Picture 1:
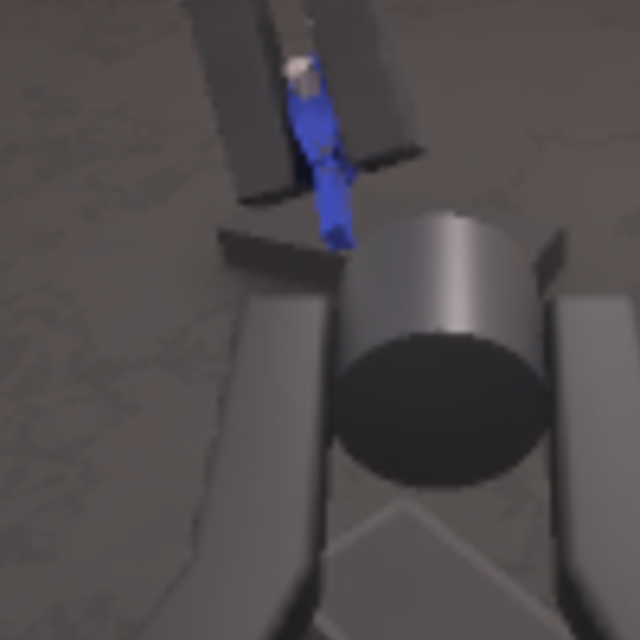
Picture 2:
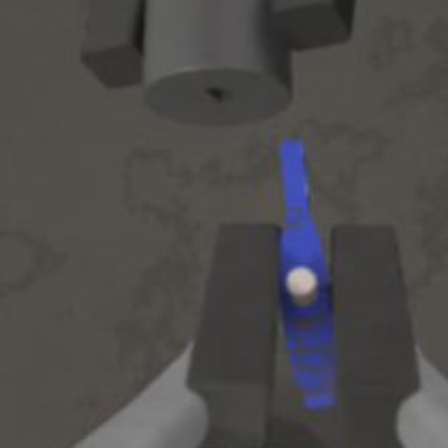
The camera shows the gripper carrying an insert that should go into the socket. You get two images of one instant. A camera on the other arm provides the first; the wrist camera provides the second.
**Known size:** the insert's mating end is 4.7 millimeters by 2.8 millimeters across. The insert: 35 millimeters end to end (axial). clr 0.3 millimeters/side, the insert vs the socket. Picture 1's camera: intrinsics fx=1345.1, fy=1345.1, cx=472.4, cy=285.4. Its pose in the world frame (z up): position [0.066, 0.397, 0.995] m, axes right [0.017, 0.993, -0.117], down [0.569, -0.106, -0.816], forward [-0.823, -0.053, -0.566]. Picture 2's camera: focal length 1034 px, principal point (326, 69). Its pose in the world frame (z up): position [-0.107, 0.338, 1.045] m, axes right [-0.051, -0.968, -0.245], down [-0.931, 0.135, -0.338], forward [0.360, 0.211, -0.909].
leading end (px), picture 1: (336, 239)
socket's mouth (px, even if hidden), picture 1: (424, 284)
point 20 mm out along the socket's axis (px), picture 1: (425, 181)
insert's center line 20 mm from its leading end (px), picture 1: (325, 134)
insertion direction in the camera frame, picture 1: [0.02, 0.62, -0.78]
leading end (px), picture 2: (291, 147)
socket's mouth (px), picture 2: (222, 94)
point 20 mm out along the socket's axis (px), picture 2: (221, 228)
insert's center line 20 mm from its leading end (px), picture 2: (305, 284)
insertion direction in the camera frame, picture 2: [-0.03, -0.91, 0.42]
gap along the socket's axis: 9.6 mm
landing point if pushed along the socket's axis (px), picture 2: (290, 83)
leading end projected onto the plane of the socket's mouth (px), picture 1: (331, 292)
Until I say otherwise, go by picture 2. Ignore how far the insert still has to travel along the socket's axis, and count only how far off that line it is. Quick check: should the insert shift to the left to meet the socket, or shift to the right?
It should shift to the left.
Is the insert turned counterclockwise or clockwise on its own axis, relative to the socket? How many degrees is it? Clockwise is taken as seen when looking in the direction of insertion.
Can't tell exactly from this view: somewhere between 34° clockwise and 4° clockwise. I'd look again from closer, or from another side.
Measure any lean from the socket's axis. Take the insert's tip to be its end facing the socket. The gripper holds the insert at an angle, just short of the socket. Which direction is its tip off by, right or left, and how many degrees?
Left, 4 degrees
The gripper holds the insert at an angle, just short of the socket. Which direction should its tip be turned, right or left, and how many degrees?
Right, 4 degrees
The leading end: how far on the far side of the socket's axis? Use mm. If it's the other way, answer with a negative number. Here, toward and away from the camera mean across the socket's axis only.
-3.4
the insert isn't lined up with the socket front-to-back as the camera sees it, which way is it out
forward, toward the camera
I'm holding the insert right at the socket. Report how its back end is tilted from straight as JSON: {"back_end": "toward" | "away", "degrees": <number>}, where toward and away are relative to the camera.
{"back_end": "toward", "degrees": 8}
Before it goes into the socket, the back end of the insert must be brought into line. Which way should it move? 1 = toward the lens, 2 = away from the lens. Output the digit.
2
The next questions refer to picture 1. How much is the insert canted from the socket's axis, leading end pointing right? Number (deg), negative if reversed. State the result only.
7
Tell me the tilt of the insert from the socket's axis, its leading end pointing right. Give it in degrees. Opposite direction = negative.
7
